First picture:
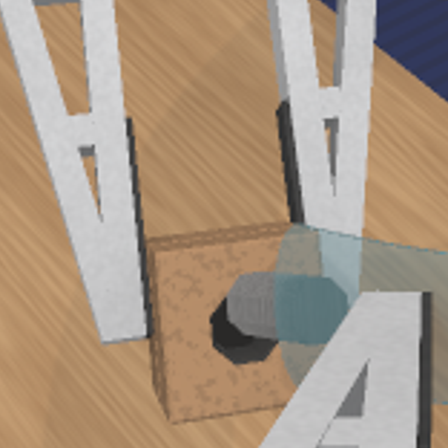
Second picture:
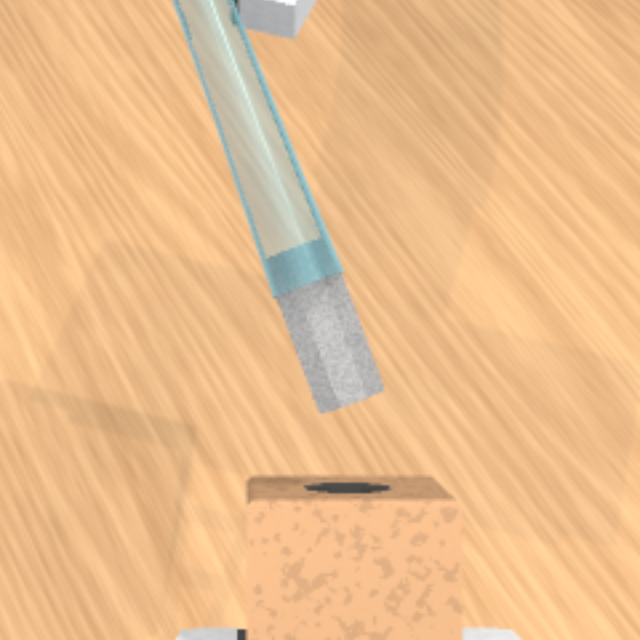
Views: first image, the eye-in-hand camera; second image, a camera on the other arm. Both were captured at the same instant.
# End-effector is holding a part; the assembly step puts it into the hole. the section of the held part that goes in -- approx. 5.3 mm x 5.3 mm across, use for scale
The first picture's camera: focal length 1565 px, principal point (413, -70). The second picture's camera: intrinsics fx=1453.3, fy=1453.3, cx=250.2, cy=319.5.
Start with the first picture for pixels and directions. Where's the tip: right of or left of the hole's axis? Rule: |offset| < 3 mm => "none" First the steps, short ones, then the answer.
Tip at (251, 302), hole at (246, 326)
Gap along the axis ≈ 7.0 mm
Pushed straight in, it lands at (242, 295)
Its miss has a component of 4.9 px left
Scale that way ≈ 10.43 px/mm
Offset = 4.9 / 10.43 = 0.5 mm
Answer: none
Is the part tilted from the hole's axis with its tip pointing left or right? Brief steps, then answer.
Tip at (251, 302)
30 mm back along its center line: (438, 326)
If it were straight, that would be at (306, 342)
The difference has a component of 137.4 px right
At about 13.16 px/mm, that's 137.4 / 13.16 = 10.4 mm
Its rear end leans asin(10.4 / 30) = 20° that way, so its tip points left
Answer: left
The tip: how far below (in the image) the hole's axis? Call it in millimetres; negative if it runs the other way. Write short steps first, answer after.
Tip at (251, 302), hole at (246, 326)
Gap along the axis ≈ 7.0 mm
Pushed straight in, it lands at (242, 295)
Its miss has a component of 31.8 px up in the image
Scale that way ≈ 10.76 px/mm
Offset = 31.8 / 10.76 = 3.0 mm
Answer: -3.0
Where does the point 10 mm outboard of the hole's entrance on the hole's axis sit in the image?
(261, 339)
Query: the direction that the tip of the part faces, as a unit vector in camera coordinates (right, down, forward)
[-0.56, 0.13, 0.82]
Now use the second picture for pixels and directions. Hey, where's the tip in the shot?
(351, 401)
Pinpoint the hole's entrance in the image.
(347, 487)
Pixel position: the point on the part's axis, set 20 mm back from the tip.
(261, 158)
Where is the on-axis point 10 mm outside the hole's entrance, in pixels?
(347, 361)
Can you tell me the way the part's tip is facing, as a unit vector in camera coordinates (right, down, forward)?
[0.35, 0.94, -0.01]
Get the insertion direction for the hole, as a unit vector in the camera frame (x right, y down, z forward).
[0.00, 1.00, 0.01]
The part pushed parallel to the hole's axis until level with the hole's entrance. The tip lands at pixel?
(351, 492)
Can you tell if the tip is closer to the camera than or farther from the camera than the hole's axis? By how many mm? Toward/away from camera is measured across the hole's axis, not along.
3.0 mm closer
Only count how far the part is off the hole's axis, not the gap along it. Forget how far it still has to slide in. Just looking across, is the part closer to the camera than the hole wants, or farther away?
closer
